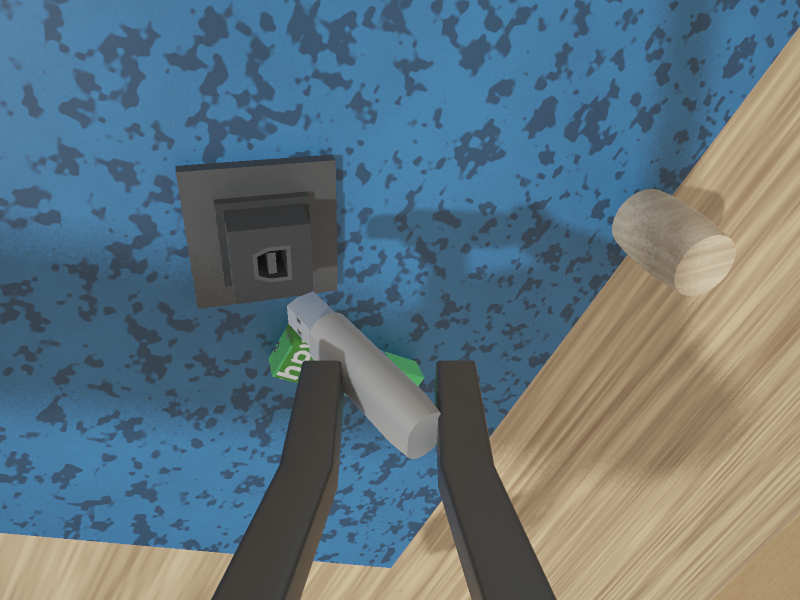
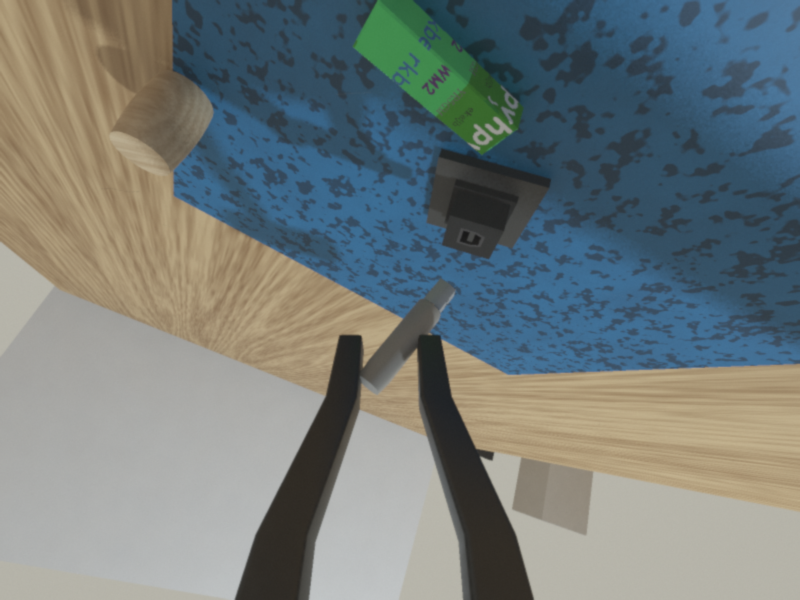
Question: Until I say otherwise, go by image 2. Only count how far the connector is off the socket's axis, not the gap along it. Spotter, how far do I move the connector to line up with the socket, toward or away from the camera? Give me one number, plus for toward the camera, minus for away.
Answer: +0.8 mm
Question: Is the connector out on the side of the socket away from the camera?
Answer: Yes
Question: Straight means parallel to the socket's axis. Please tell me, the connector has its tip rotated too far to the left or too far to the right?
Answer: Too far to the right.
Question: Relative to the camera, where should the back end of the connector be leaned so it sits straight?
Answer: Away from the camera
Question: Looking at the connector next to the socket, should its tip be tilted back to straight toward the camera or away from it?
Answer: Its tip should be tilted back toward the camera.
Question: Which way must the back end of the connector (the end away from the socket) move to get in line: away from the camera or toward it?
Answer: Away from the camera
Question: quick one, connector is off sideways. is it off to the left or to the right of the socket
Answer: to the left
